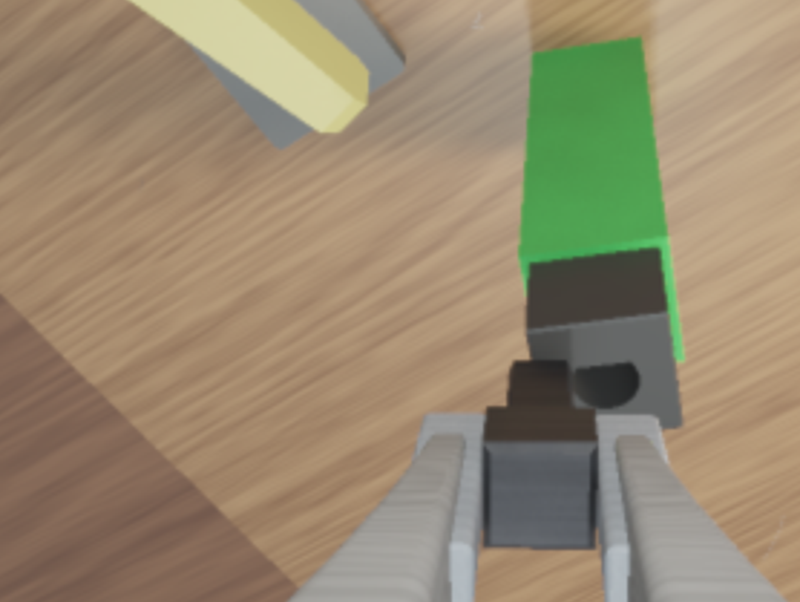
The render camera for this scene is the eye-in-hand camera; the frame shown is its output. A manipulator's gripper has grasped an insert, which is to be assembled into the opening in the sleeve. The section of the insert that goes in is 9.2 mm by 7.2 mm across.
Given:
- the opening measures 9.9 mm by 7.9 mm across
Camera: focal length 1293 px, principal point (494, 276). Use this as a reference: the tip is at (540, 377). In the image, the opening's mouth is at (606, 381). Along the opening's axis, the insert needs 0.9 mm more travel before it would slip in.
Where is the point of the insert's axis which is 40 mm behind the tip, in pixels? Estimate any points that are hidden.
(539, 490)

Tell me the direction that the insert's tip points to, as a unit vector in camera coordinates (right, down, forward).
[0.04, -0.25, 0.97]

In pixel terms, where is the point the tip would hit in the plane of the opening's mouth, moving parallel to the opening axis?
(540, 373)

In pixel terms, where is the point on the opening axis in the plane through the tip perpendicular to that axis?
(606, 385)

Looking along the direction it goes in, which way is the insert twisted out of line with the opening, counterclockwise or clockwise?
It's twisted 9.4° clockwise out of line.

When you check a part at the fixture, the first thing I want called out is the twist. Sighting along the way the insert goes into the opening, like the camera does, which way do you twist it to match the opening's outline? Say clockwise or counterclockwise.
counterclockwise

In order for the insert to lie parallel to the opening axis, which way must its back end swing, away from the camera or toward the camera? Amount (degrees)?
away, 16.9 degrees

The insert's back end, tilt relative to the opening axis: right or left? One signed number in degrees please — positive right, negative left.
1.2
